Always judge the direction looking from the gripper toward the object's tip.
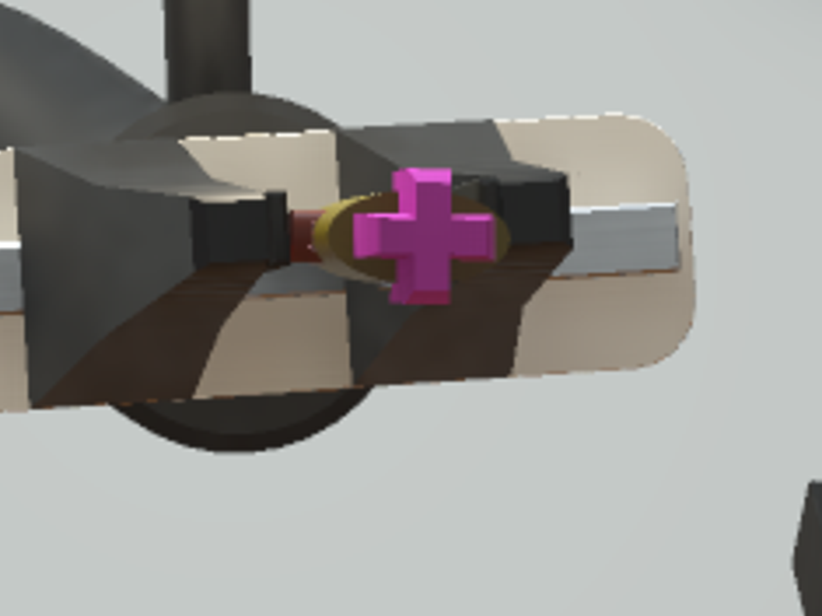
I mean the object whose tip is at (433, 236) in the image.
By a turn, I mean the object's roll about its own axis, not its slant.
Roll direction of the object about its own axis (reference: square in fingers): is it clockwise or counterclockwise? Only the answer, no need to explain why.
Counterclockwise

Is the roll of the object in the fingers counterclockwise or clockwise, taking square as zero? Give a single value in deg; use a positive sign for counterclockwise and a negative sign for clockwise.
+4.8
